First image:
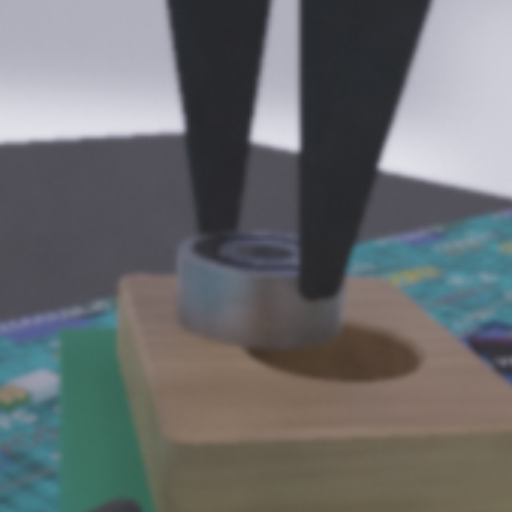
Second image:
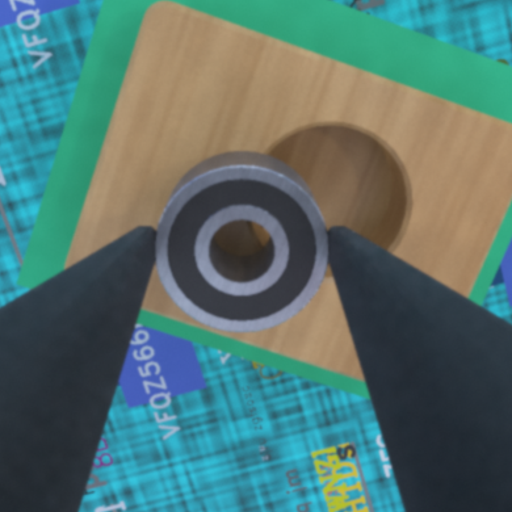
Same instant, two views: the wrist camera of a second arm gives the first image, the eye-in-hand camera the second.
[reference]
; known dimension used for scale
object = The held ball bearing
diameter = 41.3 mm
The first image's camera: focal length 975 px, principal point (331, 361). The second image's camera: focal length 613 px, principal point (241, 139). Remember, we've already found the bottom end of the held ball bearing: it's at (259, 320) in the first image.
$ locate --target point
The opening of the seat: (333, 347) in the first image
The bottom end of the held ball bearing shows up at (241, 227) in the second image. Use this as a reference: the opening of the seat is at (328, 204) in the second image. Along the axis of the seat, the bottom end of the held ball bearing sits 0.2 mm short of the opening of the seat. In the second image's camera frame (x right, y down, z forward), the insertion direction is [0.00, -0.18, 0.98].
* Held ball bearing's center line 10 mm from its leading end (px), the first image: (262, 281)
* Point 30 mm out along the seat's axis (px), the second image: (348, 243)
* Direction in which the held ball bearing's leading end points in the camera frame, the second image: [0.00, -0.18, 0.98]
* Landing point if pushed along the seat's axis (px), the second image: (241, 227)
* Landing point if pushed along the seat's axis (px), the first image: (259, 320)

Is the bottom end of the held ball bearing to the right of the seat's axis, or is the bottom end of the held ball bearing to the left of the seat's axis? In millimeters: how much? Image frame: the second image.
24 mm left

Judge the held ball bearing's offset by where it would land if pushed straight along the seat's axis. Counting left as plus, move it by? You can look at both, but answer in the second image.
-24 mm

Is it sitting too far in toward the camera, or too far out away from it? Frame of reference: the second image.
Too far out away from it
